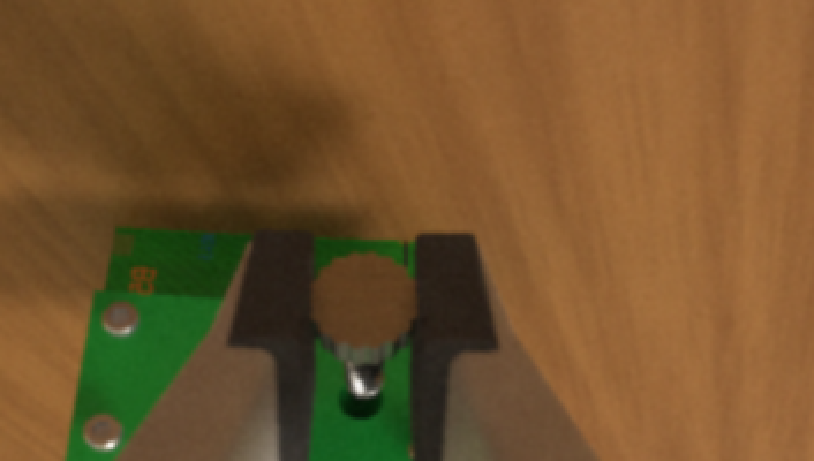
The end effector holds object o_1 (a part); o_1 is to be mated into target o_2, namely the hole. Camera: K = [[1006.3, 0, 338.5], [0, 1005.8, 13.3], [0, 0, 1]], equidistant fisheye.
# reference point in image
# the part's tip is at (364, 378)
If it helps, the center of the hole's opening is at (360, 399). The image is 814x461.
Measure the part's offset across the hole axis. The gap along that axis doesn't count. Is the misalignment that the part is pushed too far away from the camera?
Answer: Yes

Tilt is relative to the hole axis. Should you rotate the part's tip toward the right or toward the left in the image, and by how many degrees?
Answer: Toward the left, 3°

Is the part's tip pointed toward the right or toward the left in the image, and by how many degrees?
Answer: Toward the right, 3°
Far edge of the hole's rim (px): (363, 378)
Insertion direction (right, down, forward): [-0.02, 0.70, 0.71]
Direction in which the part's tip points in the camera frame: [0.02, 0.70, 0.71]
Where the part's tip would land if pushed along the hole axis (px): (362, 391)
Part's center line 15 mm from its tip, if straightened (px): (369, 335)
